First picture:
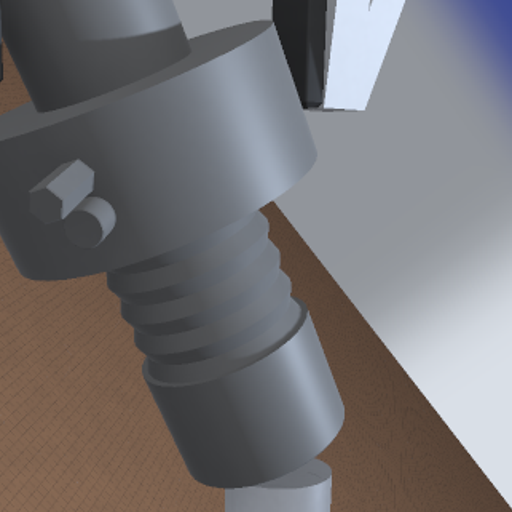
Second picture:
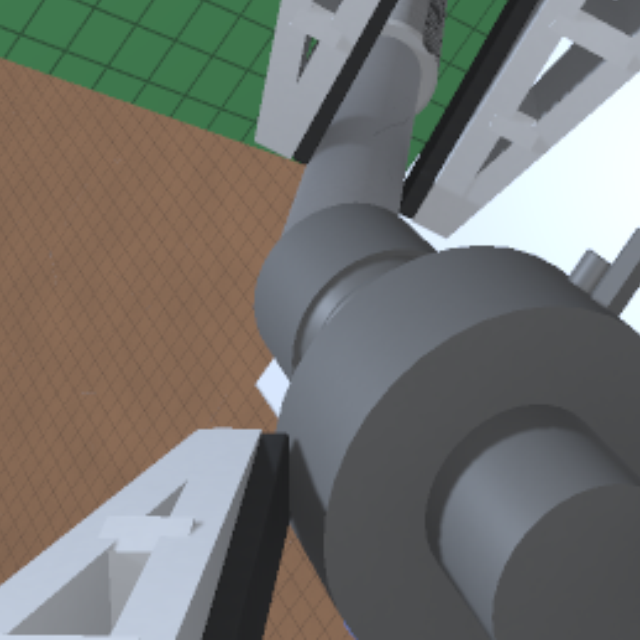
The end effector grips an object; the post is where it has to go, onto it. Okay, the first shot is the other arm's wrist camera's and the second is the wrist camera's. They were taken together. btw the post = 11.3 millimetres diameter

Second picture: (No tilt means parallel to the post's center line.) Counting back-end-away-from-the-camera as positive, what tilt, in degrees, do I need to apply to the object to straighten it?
7 degrees
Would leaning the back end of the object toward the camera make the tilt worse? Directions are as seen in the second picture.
Yes
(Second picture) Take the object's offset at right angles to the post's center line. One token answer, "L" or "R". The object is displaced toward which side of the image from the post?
R
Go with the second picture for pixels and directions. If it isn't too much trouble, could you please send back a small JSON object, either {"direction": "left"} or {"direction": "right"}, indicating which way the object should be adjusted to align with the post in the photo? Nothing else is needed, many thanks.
{"direction": "left"}
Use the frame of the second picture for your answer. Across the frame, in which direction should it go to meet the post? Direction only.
left
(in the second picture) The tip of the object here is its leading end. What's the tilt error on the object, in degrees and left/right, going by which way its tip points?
24° left
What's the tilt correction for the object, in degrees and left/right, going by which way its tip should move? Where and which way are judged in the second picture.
24° right
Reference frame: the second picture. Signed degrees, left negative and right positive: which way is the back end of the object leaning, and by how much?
+24°
